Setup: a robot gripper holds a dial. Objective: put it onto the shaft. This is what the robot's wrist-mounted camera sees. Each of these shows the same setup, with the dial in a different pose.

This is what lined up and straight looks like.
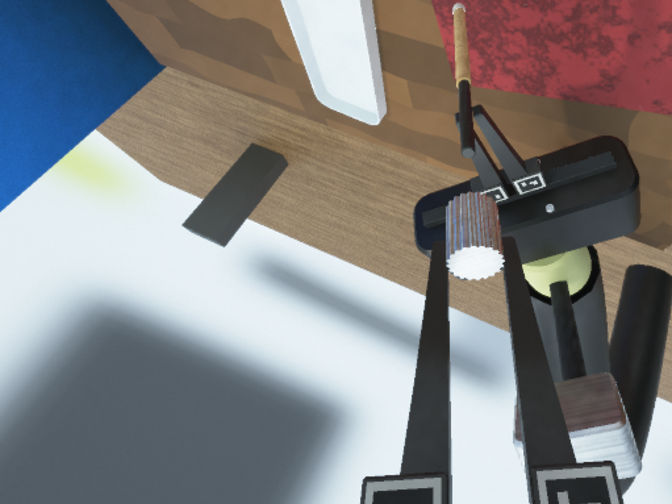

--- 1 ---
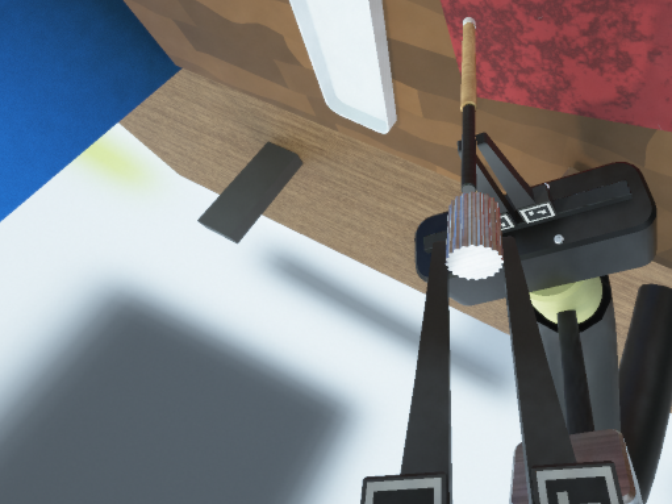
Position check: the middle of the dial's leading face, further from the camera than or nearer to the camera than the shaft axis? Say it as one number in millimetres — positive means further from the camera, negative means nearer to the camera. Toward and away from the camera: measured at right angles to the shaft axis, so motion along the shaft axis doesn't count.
-0.8
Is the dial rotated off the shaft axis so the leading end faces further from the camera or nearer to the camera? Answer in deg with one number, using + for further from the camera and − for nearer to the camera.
0

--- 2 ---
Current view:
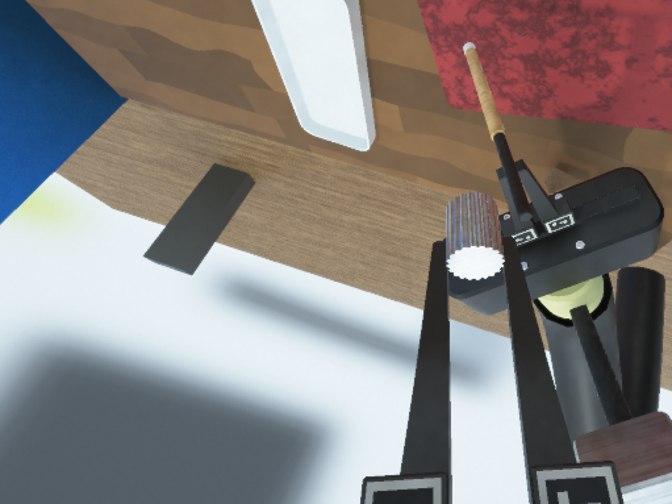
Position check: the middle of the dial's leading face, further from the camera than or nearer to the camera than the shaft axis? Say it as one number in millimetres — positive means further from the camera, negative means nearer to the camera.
-22.4
